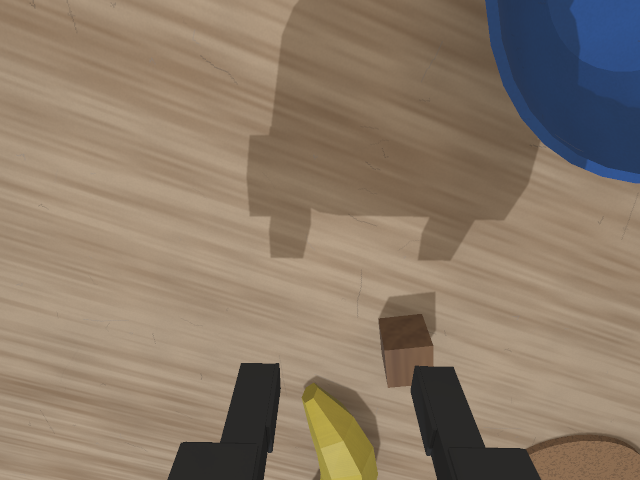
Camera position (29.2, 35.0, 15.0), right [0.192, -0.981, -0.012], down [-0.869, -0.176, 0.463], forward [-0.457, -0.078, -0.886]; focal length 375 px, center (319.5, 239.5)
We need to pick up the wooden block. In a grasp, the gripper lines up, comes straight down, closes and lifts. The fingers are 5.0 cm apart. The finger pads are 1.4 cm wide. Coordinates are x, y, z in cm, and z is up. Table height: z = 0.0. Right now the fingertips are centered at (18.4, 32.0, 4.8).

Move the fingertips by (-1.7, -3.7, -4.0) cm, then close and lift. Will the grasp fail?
No

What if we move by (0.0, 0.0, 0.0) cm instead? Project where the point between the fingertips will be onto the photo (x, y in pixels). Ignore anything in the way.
(346, 377)

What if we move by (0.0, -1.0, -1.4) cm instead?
(367, 354)
